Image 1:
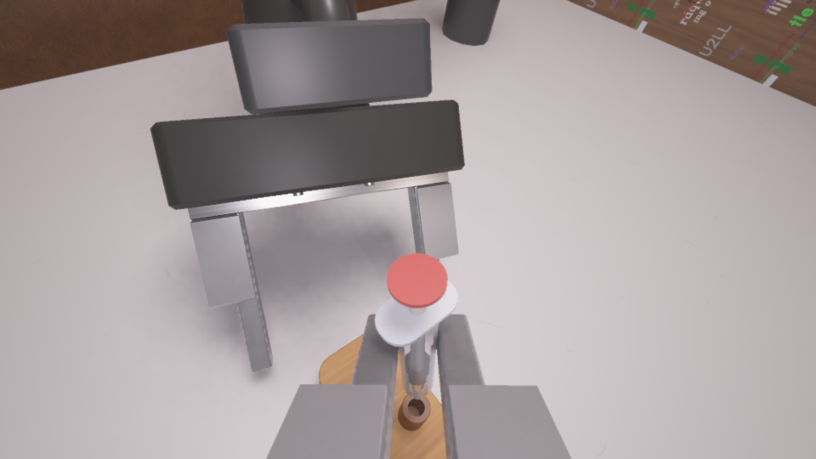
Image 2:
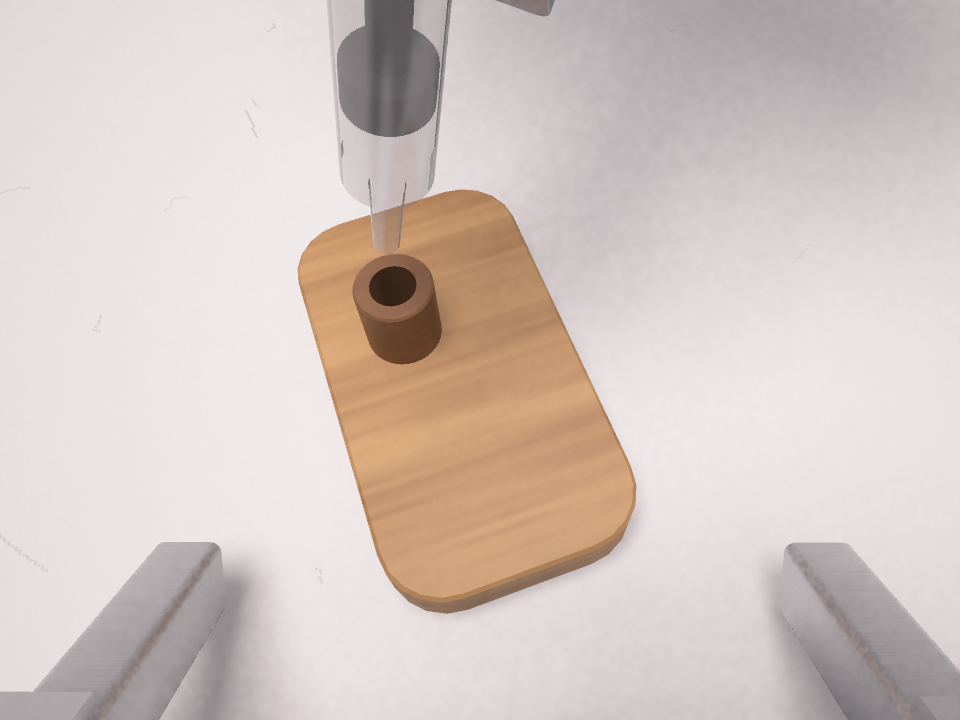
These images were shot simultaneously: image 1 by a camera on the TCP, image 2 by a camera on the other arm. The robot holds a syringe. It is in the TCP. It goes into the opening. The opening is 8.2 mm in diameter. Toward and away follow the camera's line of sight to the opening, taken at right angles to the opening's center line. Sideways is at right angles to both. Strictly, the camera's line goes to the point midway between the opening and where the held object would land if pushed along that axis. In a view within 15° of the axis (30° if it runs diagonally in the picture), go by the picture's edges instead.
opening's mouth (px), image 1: (416, 407)
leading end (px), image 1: (417, 394)
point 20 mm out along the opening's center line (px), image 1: (424, 394)
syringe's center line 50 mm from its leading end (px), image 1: (417, 350)
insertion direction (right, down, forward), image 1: [-0.15, 0.64, 0.76]
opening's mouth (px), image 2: (392, 285)
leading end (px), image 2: (386, 242)
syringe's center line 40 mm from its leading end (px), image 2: (388, 38)
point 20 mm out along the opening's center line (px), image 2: (372, 211)
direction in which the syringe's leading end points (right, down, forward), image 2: [-0.11, 0.42, 0.90]
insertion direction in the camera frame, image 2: [0.05, 0.47, 0.88]
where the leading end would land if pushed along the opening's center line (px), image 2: (400, 295)
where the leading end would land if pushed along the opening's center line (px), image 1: (412, 404)

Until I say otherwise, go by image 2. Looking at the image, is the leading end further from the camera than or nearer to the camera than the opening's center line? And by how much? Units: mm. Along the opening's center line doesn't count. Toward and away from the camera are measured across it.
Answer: nearer, 2.2 mm

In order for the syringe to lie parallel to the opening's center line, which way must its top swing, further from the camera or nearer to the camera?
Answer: further

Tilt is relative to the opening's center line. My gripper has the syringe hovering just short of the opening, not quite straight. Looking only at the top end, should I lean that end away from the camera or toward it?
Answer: Away from the camera.

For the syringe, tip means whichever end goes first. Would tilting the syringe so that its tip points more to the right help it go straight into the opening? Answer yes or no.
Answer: yes

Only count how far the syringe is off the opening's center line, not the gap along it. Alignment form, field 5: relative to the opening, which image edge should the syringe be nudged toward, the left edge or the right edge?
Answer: Left edge

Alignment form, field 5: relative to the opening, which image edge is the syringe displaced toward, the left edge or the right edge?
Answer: Right edge

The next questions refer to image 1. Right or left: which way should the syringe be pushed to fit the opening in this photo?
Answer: It should be pushed to the right.

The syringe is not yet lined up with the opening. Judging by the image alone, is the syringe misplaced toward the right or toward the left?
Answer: Toward the left
